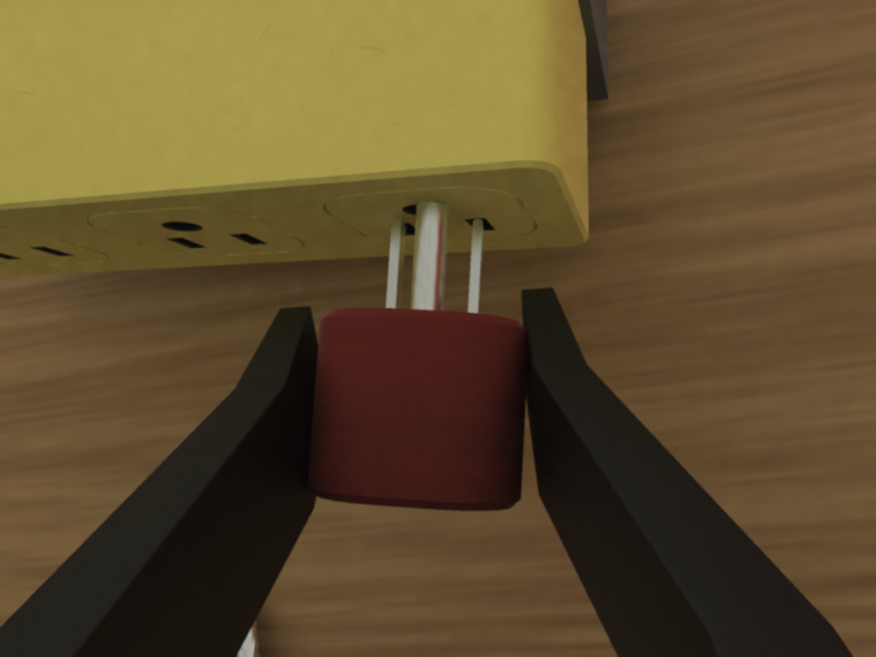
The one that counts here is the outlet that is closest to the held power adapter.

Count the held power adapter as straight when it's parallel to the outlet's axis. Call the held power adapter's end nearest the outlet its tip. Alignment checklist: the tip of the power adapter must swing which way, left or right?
left
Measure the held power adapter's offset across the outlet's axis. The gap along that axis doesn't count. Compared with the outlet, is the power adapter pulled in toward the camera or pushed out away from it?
Pulled in
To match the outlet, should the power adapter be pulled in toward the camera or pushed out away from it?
Pushed out
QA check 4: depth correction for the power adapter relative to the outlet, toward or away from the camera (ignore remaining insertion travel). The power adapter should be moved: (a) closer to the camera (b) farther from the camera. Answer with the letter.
b
